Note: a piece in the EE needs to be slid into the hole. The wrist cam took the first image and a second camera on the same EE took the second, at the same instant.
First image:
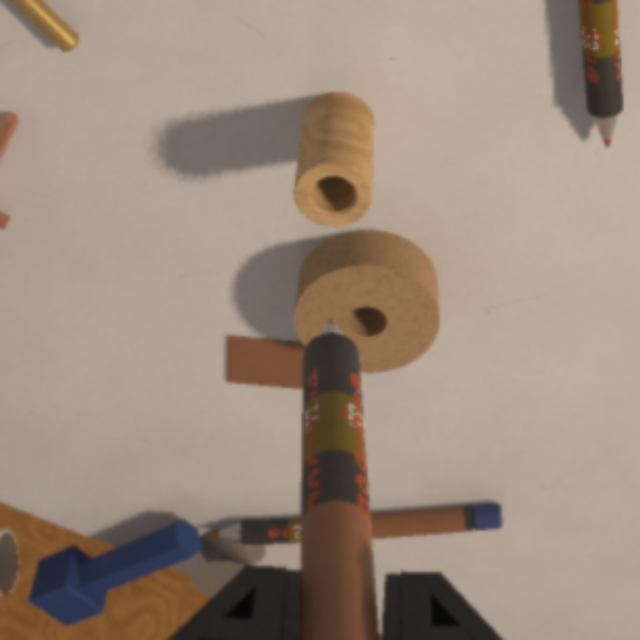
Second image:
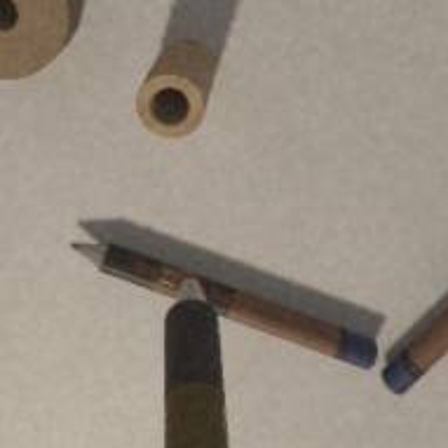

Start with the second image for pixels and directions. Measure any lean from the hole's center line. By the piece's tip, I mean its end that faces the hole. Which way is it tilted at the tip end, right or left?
left
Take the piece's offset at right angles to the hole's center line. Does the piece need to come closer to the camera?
Yes.
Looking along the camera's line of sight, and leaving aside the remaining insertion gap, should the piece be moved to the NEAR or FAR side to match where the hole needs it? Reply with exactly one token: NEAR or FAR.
NEAR
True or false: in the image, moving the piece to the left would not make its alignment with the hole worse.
True
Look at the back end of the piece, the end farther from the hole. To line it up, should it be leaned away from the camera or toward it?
Toward it
